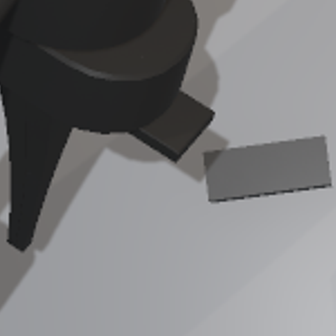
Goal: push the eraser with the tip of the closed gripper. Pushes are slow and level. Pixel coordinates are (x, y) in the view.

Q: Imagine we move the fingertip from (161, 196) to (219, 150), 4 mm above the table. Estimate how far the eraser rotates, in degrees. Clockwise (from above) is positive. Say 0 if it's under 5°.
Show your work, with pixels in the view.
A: In the view, it goes mostly right.
The center of mass is at (268, 169).
The push's line passes above the center of mass.
Pushing right, above the center of mass, turns it clockwise.
Answer: 22
